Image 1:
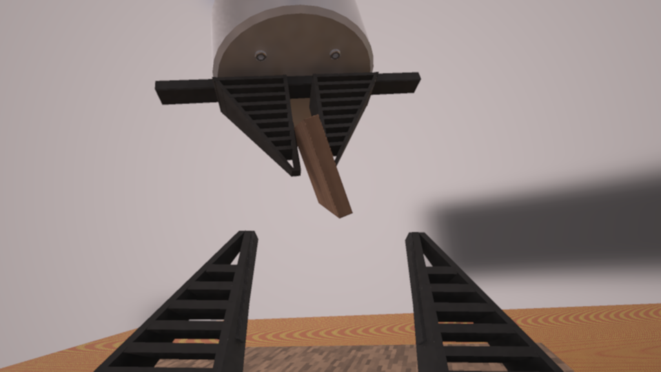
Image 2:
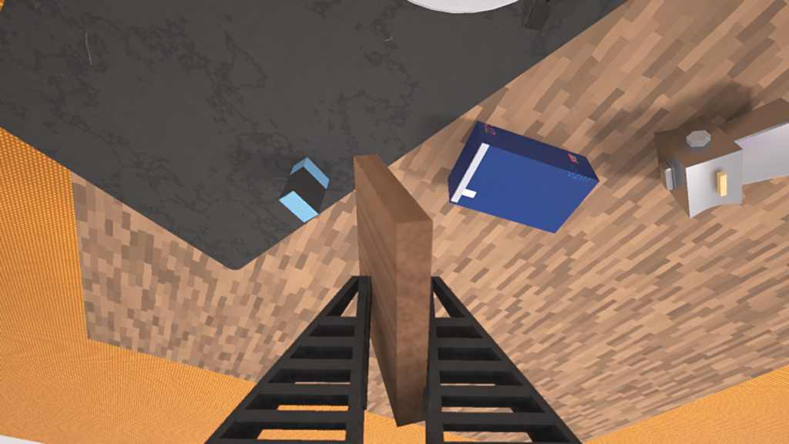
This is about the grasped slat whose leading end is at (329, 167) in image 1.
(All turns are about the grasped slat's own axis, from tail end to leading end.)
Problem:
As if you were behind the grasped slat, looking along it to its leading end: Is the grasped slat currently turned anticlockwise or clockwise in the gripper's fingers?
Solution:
clockwise
